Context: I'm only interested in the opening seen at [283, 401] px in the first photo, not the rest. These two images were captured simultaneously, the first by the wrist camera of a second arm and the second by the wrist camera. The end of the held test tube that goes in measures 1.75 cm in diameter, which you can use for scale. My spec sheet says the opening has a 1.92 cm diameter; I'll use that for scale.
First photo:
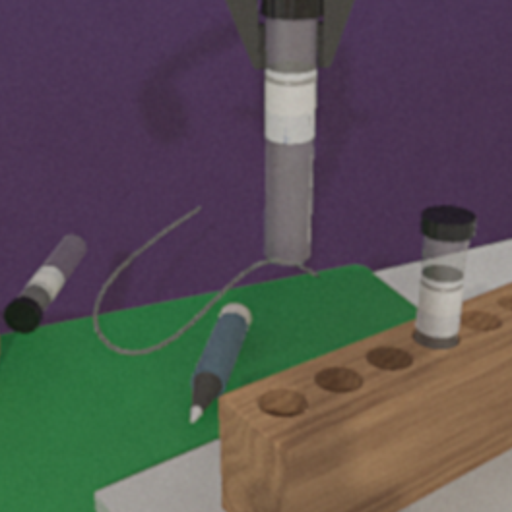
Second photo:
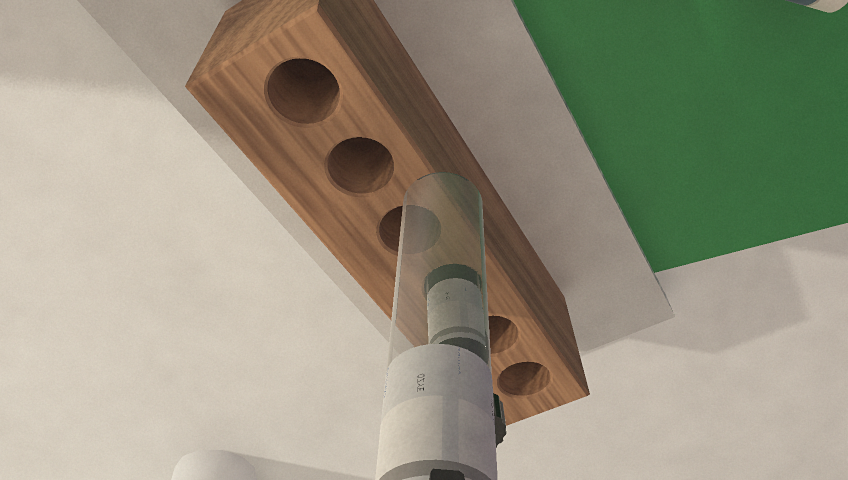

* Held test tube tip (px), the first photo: (287, 256)
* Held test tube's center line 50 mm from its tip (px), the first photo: (289, 136)
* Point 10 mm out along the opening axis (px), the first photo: (283, 378)
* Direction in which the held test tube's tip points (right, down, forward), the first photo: [0.00, 0.89, 0.45]
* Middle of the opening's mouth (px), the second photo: (303, 93)
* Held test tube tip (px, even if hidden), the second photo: (442, 202)
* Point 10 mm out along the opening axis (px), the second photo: (299, 111)
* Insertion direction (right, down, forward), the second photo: [-0.02, -0.62, 0.79]
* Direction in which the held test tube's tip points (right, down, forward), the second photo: [0.04, -0.61, 0.79]
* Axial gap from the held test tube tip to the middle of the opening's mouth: 43.9 mm
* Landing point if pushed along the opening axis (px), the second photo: (435, 108)
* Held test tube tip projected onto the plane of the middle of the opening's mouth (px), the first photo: (285, 351)

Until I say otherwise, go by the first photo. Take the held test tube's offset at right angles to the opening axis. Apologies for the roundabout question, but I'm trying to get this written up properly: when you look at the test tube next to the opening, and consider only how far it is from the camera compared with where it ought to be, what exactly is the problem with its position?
It's too far from the camera

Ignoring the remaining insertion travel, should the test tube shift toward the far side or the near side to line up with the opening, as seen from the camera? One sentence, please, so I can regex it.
It should shift toward the near side.

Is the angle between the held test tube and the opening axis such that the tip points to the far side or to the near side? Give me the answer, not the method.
Far side

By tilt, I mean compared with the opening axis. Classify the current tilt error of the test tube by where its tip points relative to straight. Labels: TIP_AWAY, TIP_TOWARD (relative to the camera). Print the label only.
TIP_AWAY

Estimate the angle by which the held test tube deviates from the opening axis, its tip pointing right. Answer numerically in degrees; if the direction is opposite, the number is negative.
0

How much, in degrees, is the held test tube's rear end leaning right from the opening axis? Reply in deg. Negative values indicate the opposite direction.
0

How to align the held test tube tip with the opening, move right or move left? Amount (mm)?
Left, 0.4 mm
